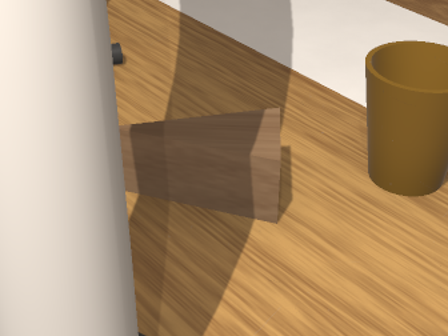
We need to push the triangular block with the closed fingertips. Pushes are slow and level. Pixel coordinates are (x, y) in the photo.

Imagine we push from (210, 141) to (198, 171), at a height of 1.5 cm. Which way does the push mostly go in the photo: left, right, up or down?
down

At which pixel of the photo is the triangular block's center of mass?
(222, 162)

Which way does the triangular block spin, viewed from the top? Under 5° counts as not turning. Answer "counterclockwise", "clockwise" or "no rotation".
counterclockwise
